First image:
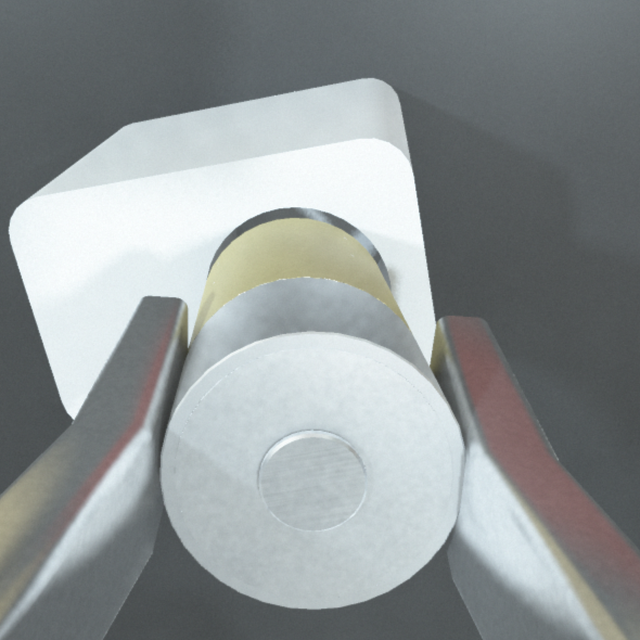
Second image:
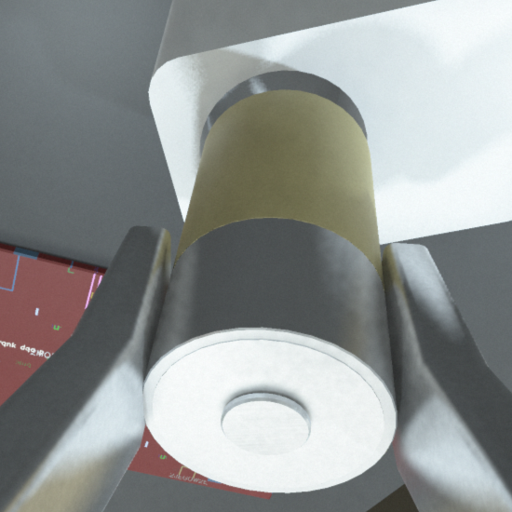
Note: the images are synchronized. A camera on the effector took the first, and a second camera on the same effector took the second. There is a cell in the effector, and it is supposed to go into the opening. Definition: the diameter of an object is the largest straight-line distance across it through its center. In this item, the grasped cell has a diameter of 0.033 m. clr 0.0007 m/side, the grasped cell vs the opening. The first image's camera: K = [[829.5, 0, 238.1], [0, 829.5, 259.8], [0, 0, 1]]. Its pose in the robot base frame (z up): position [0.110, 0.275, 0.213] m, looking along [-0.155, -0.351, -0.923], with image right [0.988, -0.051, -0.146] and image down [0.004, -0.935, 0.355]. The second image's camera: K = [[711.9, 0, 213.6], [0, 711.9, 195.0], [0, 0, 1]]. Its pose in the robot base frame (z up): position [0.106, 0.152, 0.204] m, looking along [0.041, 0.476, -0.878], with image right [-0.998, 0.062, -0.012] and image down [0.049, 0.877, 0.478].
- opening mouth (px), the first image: (297, 295)
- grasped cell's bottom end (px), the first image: (294, 308)
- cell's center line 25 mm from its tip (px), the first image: (299, 358)
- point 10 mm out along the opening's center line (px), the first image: (292, 318)
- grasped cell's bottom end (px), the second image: (285, 163)
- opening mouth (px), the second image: (283, 150)
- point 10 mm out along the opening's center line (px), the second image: (287, 172)
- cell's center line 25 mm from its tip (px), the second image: (279, 243)
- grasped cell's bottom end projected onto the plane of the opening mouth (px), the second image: (283, 151)
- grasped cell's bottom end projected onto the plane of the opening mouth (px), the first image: (297, 295)
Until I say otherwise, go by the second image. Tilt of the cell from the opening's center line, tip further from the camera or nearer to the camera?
nearer
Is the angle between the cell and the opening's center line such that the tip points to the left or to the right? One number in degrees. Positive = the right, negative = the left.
8
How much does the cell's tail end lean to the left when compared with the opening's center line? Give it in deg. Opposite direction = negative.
8
